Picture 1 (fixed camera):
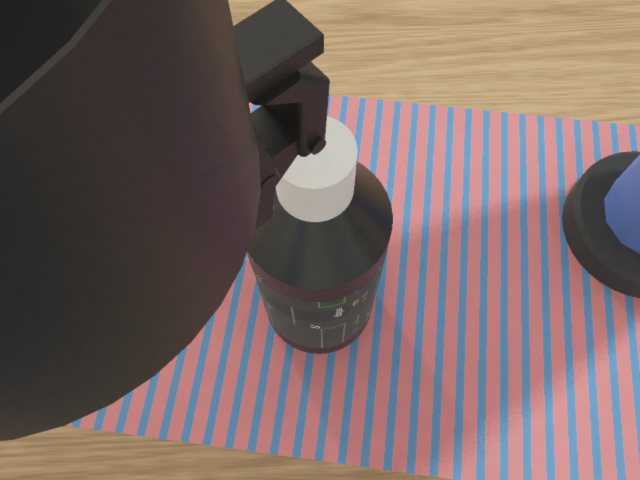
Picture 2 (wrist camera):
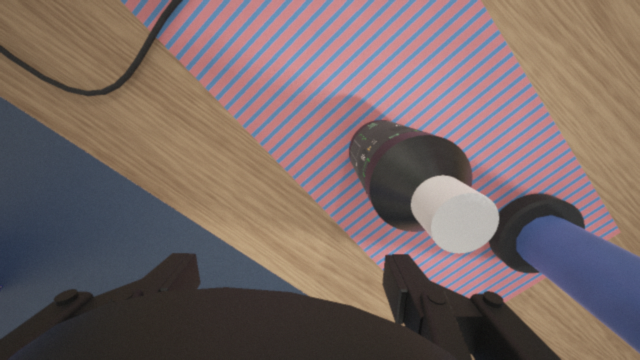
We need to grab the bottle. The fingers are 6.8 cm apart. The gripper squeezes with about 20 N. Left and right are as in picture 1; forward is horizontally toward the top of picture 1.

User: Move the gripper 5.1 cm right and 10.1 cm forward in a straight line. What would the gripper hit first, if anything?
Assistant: Nothing
